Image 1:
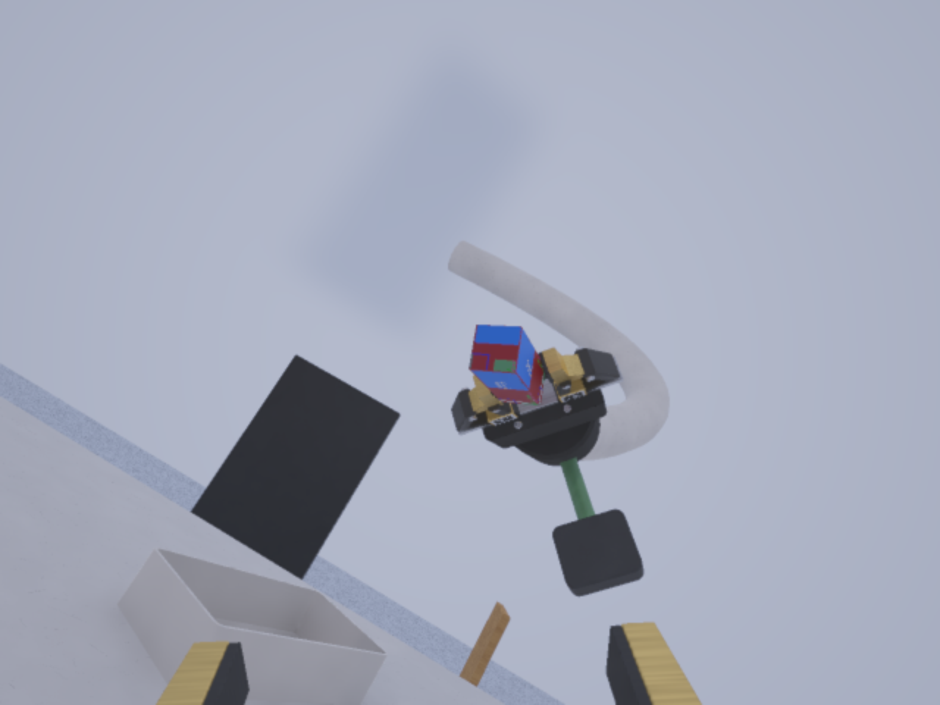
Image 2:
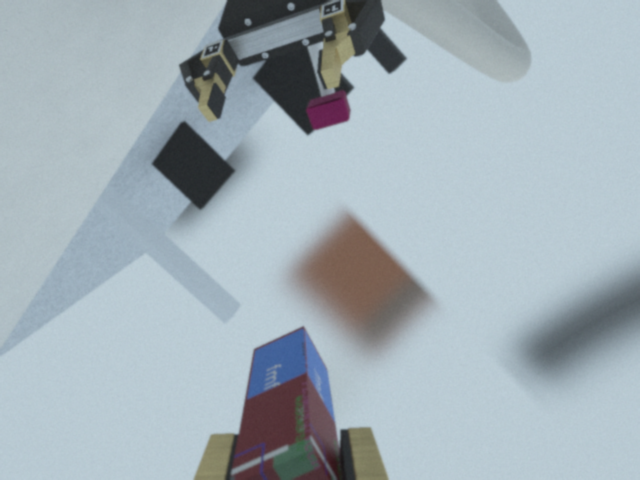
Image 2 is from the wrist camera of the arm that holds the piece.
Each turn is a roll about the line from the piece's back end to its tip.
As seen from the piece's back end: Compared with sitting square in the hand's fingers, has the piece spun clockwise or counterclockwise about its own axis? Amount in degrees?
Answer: Counterclockwise, 25 degrees

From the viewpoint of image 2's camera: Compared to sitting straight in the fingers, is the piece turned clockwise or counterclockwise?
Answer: Counterclockwise

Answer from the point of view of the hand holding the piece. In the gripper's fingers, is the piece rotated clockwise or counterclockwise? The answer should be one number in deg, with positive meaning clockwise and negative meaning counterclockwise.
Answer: -25

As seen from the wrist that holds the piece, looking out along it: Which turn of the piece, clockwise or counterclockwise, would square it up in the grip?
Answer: Clockwise
